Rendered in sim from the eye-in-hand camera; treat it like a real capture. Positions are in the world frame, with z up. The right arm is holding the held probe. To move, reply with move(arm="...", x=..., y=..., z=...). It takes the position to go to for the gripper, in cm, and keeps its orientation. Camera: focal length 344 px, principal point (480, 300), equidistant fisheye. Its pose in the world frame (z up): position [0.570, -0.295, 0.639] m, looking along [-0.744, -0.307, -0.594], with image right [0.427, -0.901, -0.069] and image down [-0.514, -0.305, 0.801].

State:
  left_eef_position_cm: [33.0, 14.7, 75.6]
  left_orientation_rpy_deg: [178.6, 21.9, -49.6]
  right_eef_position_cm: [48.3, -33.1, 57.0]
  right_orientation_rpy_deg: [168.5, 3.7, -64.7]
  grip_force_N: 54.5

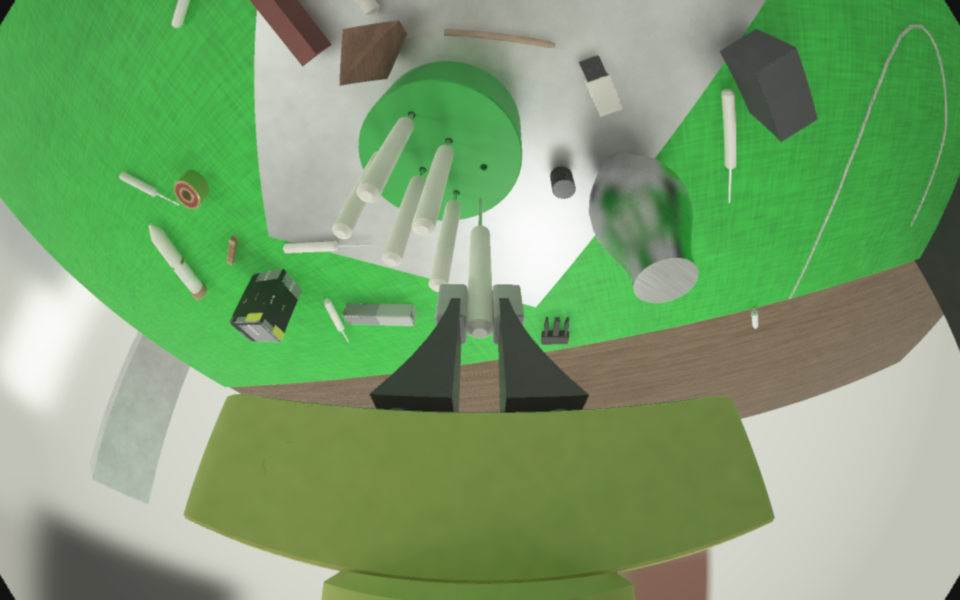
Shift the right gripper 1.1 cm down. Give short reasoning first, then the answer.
Now at [48.3, -33.1, 57.0]
Move by [0.0, 0.0, -1.1]
x: 48.3 + 0.0 = 48.3
y: -33.1 + 0.0 = -33.1
z: 57.0 - 1.1 = 55.9
So: move(arm="right", x=48.3, y=-33.1, z=55.9)
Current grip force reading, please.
54.5 N
